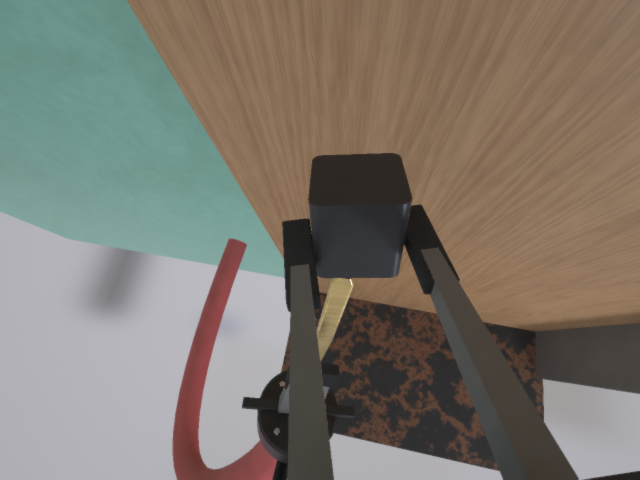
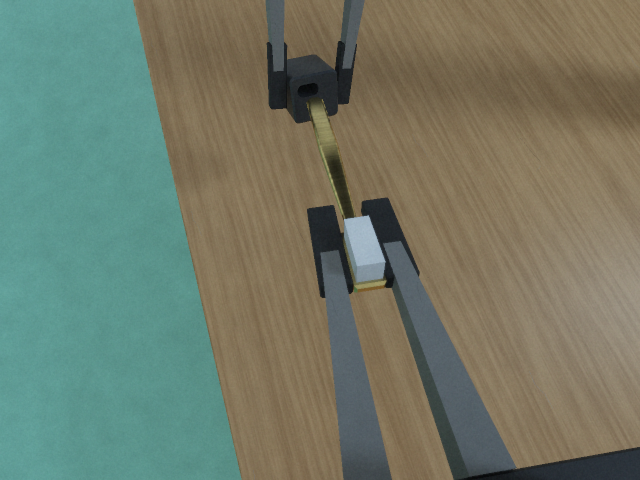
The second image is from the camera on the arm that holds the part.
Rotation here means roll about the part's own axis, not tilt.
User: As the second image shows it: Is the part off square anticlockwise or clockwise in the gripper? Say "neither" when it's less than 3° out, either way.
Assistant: neither
